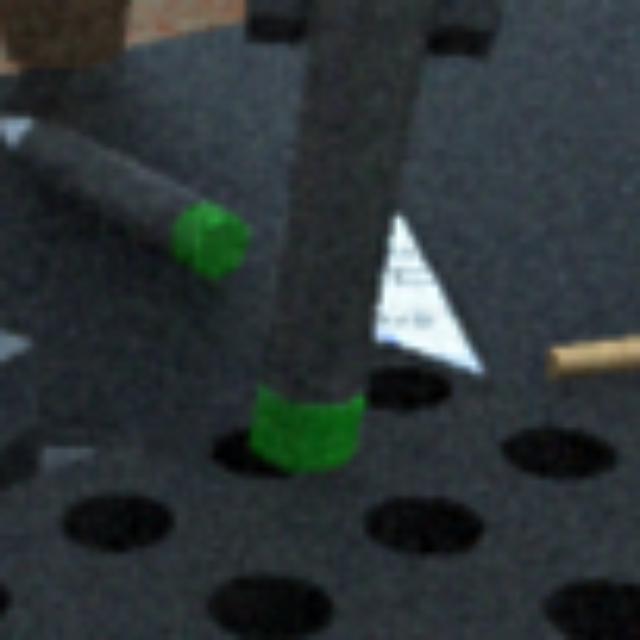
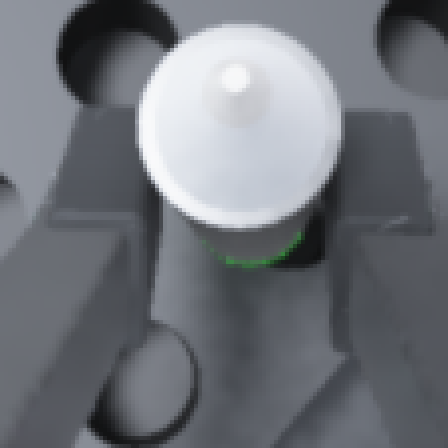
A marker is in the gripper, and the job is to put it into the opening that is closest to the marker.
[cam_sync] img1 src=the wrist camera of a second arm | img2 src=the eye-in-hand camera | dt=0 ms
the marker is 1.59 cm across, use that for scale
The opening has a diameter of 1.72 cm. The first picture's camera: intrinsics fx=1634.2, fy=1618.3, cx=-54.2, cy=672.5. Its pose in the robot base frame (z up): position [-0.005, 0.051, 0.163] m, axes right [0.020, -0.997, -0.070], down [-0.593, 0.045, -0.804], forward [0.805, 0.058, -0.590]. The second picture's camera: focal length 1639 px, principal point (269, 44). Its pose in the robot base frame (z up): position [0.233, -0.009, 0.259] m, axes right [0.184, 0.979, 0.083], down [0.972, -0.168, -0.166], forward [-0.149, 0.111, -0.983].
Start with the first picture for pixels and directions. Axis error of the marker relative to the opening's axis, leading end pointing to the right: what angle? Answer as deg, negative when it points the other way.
-5
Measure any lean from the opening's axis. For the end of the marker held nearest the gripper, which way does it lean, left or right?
right
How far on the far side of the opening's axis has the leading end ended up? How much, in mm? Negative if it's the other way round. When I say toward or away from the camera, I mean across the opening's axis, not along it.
0
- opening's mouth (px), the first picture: (265, 451)
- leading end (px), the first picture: (301, 449)
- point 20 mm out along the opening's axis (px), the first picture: (271, 333)
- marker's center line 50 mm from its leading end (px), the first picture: (352, 129)
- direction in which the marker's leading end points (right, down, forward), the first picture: [-0.01, 0.80, 0.60]
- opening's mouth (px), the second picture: (289, 206)
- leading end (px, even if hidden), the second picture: (249, 205)
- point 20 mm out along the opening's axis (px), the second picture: (305, 195)
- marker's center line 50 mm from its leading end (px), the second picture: (245, 173)
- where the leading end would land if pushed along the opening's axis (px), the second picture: (249, 206)
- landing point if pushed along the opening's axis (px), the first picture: (301, 452)
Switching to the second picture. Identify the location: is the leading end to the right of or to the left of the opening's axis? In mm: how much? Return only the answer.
left, 6 mm
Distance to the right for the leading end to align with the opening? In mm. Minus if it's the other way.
6
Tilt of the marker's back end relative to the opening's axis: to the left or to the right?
left
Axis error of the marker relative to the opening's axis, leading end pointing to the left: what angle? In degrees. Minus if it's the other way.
-5
